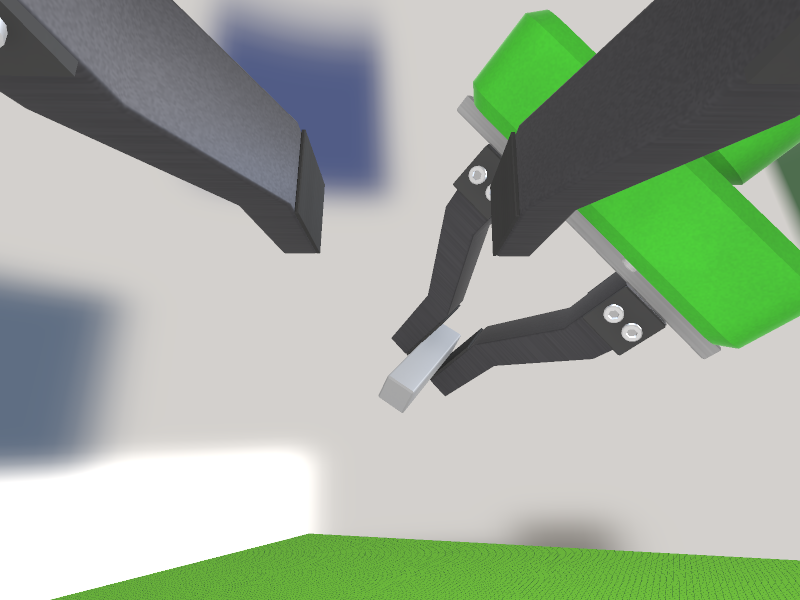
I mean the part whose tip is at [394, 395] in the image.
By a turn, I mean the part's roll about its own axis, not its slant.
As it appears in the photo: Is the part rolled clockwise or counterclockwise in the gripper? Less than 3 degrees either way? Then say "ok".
counterclockwise

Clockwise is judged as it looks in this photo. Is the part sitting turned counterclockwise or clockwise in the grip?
counterclockwise

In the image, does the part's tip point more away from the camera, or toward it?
toward
